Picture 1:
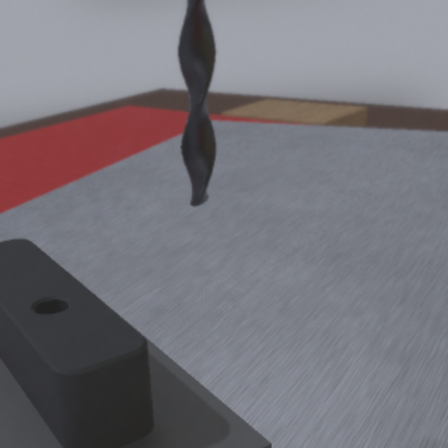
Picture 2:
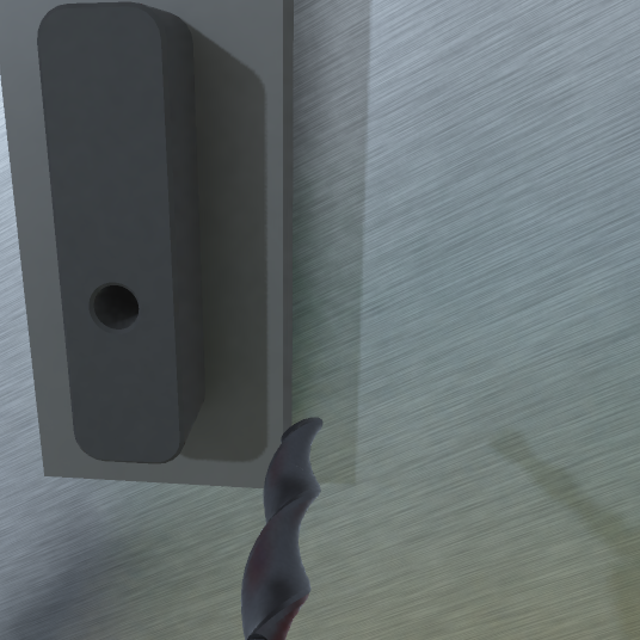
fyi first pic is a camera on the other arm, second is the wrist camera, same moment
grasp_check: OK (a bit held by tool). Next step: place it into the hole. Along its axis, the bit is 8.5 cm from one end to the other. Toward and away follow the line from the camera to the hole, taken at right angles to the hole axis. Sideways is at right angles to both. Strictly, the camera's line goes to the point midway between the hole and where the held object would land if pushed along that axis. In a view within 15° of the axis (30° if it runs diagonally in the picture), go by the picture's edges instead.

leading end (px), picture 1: [199, 200]
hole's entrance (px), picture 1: [51, 304]
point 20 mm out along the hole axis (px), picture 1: [38, 227]
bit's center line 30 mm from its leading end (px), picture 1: [197, 62]
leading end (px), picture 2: [301, 431]
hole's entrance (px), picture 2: [115, 308]
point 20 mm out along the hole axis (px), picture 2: [77, 346]
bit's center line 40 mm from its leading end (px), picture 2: [271, 616]
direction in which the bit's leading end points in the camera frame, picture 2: [0.15, -0.36, 0.92]
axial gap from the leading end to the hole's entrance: 22 mm
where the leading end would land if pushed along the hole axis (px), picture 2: [309, 378]
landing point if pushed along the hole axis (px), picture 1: [202, 284]
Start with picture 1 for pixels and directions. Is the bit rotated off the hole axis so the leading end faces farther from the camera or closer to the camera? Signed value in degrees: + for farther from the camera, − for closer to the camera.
+3
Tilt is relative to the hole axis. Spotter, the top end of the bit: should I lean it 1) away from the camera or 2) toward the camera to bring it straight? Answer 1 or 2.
1
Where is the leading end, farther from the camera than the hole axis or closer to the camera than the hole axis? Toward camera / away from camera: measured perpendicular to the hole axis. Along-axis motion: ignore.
farther
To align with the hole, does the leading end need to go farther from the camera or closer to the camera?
closer
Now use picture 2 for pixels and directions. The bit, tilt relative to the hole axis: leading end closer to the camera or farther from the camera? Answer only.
closer
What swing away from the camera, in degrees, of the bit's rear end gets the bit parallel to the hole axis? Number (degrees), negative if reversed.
-3
